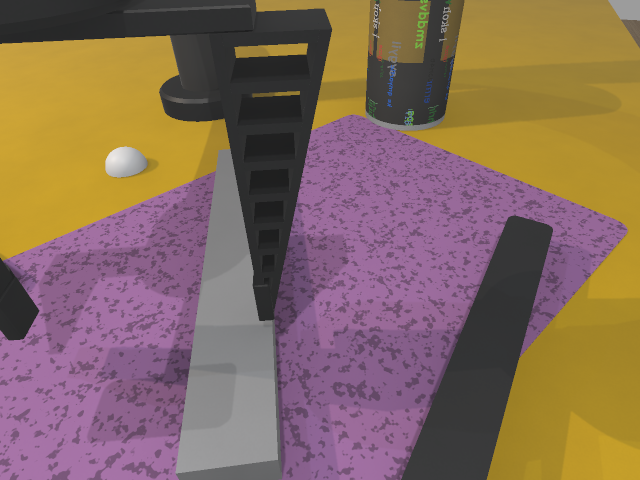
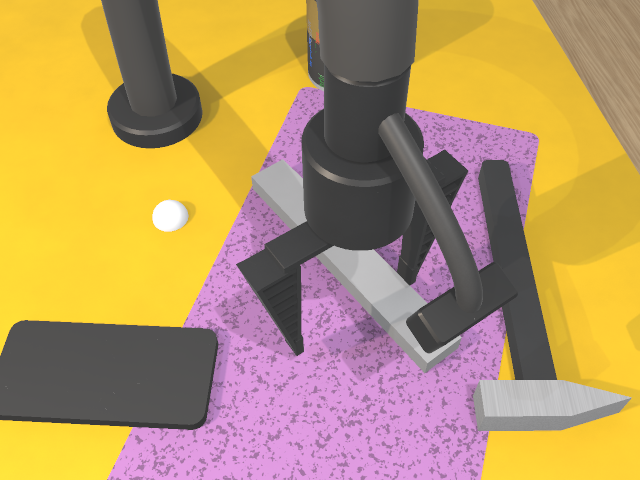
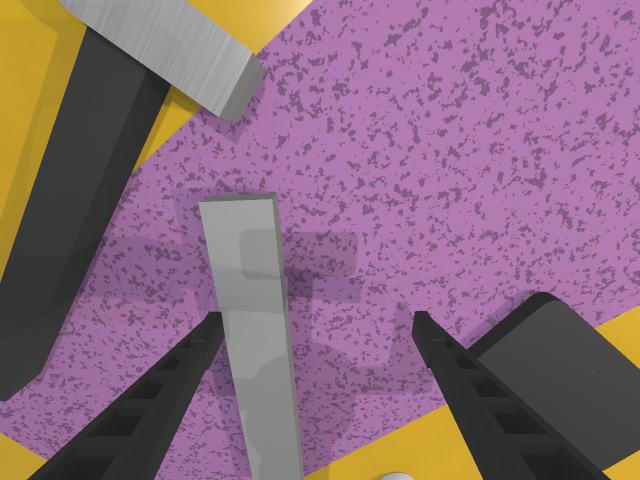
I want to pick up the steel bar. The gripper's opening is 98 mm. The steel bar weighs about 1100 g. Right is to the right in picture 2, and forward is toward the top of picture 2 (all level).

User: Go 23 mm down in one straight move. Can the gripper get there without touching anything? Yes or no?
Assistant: No
